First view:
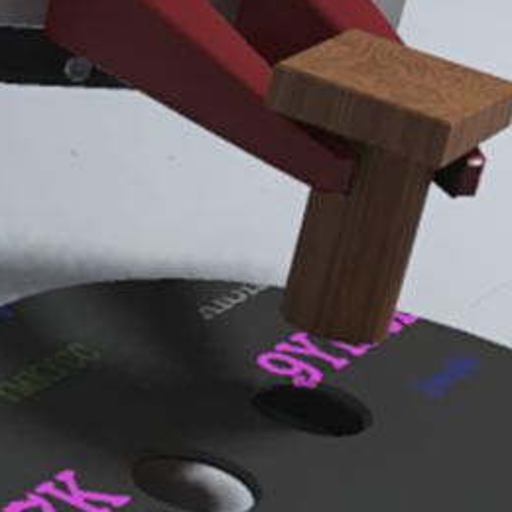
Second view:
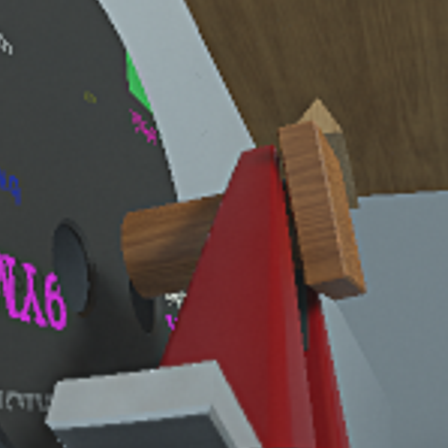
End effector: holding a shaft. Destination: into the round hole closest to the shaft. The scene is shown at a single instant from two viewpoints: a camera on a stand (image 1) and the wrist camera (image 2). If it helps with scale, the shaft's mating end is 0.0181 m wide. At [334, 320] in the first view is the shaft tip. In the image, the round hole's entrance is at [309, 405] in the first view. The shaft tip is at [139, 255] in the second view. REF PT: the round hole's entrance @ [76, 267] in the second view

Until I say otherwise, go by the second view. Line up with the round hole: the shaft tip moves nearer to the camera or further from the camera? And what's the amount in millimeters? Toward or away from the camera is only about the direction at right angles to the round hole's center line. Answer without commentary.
further, 1.2 mm
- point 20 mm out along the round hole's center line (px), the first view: [338, 296]
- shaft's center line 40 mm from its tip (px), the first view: [396, 88]
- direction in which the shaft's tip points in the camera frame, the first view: [-0.15, 0.87, 0.46]
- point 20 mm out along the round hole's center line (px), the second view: [163, 252]
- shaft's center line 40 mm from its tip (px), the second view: [330, 215]
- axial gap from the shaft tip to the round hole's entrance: 15.3 mm
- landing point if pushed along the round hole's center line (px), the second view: [73, 266]
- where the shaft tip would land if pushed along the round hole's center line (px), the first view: [312, 403]
